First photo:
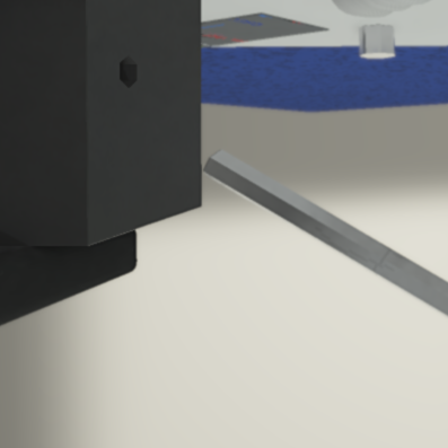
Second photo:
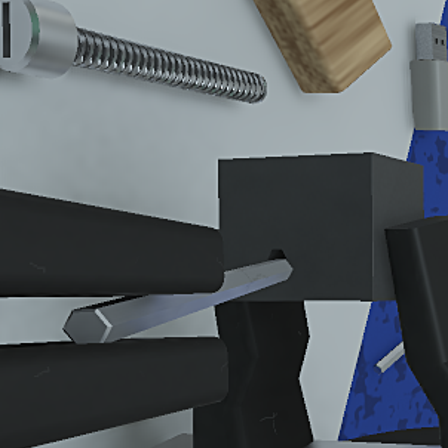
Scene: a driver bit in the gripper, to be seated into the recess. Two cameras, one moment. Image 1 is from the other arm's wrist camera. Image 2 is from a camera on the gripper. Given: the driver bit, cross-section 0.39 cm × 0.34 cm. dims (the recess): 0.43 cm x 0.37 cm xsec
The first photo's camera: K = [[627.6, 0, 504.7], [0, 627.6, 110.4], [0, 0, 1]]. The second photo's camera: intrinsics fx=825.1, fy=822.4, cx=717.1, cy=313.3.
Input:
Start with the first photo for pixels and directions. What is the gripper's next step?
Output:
Tilt the driver bit's back end 28° toward the top of the picture and 6° further from the camera, pivoting on its tip. Move the driver bit 11.4 mm toward the top of the picture and 2.1 mm further from the camera. Then slide it straight in.
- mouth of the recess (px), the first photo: (128, 71)
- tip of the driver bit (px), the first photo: (213, 162)
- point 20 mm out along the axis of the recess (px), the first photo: (284, 72)
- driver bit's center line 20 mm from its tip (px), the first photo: (349, 242)
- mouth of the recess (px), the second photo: (277, 259)
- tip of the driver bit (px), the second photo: (280, 269)
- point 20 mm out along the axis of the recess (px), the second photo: (185, 253)
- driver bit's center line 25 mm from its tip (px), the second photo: (235, 283)
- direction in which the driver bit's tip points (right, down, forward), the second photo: [-0.25, -0.13, 0.96]
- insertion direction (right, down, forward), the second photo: [0.23, -0.02, 0.97]
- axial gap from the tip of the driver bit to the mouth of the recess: 11.9 mm
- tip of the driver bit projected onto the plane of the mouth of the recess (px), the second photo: (329, 271)
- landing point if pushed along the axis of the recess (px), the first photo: (117, 161)

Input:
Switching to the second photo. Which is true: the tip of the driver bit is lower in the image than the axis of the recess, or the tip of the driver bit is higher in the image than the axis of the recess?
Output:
lower

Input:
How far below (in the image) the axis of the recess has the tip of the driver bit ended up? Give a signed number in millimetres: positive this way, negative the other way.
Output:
1.8
